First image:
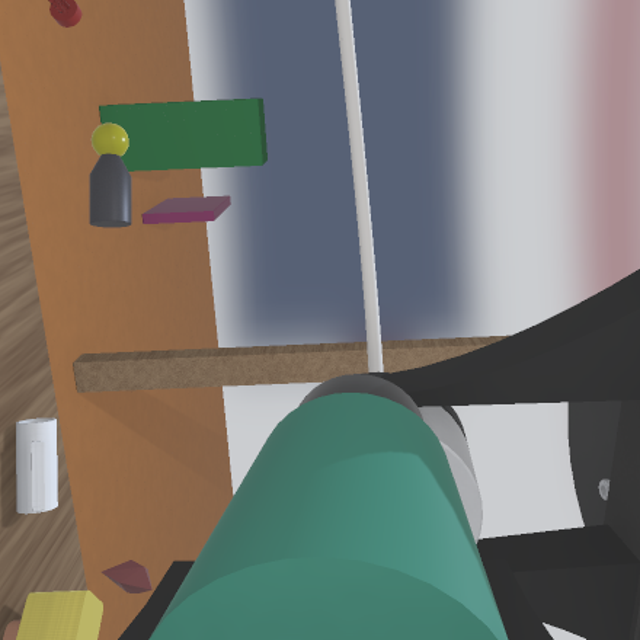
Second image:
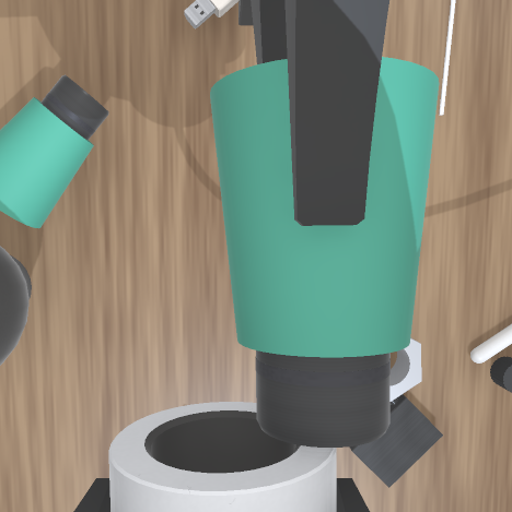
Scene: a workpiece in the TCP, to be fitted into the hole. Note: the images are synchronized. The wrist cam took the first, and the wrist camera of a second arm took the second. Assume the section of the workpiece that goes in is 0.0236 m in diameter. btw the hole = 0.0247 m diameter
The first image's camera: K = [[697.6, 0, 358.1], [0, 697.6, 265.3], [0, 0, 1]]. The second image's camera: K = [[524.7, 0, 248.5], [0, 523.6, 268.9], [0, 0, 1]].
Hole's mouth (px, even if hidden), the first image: (379, 517)
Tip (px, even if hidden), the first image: (358, 432)
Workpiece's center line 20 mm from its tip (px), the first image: (351, 498)
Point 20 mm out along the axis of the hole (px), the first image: (380, 595)
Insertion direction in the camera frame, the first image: [0.02, -0.26, 0.96]
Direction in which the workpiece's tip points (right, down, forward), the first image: [0.05, -0.26, 0.96]
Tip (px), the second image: (322, 423)
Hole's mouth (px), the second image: (223, 437)
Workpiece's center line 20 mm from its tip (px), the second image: (321, 313)
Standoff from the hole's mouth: 0 mm
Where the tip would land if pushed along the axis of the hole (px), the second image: (322, 426)
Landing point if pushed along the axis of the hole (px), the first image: (358, 431)
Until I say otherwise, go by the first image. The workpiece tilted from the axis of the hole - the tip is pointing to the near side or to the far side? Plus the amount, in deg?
0°
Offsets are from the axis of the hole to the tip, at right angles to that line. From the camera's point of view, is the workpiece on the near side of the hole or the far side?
The near side.
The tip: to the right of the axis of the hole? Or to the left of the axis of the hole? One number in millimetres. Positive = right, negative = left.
-4
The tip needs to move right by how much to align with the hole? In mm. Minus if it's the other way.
4
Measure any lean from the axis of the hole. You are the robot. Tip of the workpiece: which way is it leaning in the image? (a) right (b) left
a
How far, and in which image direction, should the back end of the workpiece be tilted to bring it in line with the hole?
2° to the right
